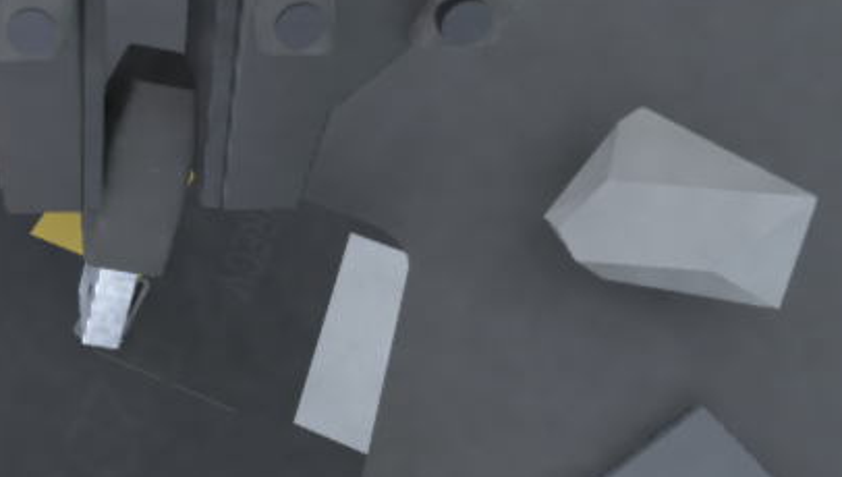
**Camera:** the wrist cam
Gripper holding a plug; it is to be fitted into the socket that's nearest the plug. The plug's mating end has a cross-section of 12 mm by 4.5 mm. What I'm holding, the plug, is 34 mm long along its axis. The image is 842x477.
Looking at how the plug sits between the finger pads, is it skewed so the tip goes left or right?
left

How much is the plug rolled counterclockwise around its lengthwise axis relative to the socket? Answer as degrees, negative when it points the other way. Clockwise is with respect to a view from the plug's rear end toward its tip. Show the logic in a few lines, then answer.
Across its tip, its midline runs from (80, 315) to (115, 321)
Matched to the socket, that would run from (81, 311) to (114, 325)
So it's rolled about 22° counterclockwise
Final answer: 22

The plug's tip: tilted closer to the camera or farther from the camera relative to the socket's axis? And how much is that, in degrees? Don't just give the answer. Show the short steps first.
Tip at (97, 318)
30 mm back along its center line: (153, 99)
If it were straight, that would be at (138, 131)
The difference has a component of 42.5 px farther from the camera
At about 5.48 px/mm, that's 42.5 / 5.48 = 7.8 mm
Its rear end leans asin(7.8 / 30) = 15° that way, so its tip points closer to the camera
Final answer: closer, 15 degrees

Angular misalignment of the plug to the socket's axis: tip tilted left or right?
left

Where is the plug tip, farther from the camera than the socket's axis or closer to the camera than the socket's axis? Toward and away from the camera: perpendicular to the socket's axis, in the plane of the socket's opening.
closer

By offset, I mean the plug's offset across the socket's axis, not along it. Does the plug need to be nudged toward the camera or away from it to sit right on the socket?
Away from it

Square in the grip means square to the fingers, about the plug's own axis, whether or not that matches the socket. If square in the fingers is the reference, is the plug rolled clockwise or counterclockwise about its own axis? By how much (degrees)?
clockwise, 1 degree

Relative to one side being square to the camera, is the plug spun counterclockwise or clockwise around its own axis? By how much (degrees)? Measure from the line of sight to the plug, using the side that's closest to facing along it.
counterclockwise, 11 degrees

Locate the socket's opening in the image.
(112, 306)

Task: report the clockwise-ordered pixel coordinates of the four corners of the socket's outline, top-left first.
(113, 270), (145, 283), (112, 346), (78, 331)

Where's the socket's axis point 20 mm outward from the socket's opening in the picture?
(138, 194)

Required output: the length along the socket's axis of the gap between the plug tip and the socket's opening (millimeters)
2.9 mm

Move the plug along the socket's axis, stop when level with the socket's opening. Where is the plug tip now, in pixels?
(94, 333)

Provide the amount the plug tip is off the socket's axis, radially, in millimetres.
5.4 mm
